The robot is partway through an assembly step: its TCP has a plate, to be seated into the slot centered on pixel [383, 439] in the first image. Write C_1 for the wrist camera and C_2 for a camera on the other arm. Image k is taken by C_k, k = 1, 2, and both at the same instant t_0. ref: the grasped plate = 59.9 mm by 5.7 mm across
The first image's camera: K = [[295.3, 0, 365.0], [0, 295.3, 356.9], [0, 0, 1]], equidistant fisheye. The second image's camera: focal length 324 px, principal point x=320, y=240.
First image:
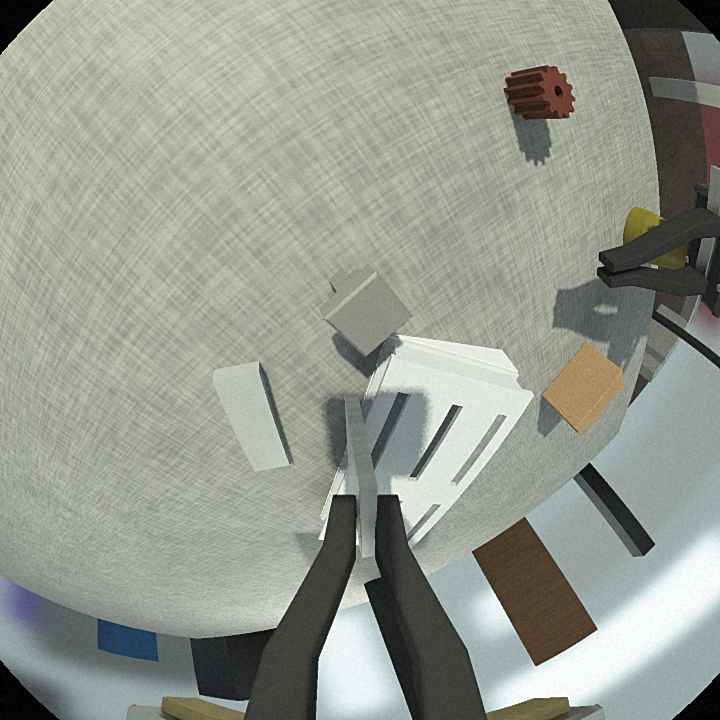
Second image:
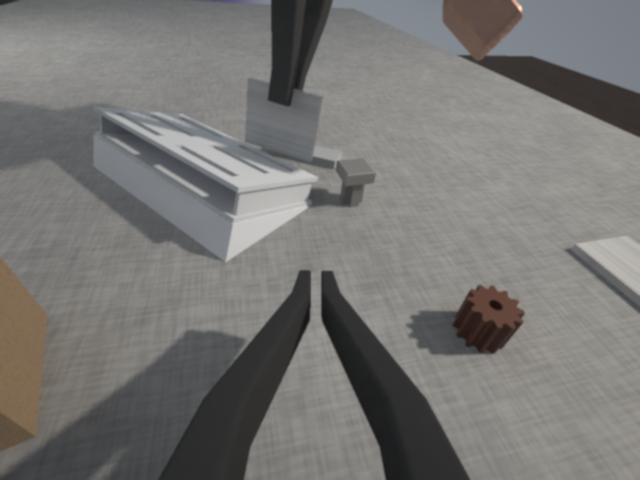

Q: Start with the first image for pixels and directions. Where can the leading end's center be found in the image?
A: x=352, y=441
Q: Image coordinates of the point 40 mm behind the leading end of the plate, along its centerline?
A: x=364, y=511
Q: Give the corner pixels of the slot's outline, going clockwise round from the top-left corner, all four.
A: x=398, y=391, x=411, y=394, x=372, y=475, x=361, y=473
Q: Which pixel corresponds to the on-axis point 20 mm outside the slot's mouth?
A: x=385, y=469
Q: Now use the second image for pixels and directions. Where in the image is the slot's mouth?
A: x=264, y=157
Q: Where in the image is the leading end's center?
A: x=278, y=150
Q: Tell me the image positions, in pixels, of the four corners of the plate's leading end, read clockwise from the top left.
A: x=244, y=141, x=248, y=140, x=312, y=160, x=309, y=162
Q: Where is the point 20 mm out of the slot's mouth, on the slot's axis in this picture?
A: x=269, y=131
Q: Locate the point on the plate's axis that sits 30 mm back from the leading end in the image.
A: x=281, y=113
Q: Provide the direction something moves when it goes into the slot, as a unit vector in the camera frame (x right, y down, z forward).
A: [-0.25, 0.87, 0.43]
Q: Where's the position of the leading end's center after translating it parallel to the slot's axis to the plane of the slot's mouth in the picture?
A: x=276, y=156
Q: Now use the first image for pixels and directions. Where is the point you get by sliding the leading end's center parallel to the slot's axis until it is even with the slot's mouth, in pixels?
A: x=353, y=434
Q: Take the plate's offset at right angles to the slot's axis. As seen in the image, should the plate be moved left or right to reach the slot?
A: Right
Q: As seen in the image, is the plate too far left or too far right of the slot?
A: Too far left
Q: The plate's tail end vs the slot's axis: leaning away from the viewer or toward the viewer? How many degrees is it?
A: Away, 2.0 deg
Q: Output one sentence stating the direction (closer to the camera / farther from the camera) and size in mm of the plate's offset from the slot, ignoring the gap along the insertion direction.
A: The plate is 3.5 mm closer to the camera.
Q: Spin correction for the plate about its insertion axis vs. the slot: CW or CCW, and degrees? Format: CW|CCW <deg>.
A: CW 16.3
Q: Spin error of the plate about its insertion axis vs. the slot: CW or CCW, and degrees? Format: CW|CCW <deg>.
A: CCW 16.3
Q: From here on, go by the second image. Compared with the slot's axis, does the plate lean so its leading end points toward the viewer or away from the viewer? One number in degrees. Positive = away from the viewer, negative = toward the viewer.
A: +6.7
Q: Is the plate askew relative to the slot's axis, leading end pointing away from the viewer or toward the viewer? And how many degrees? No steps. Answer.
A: Away, 6.7 deg
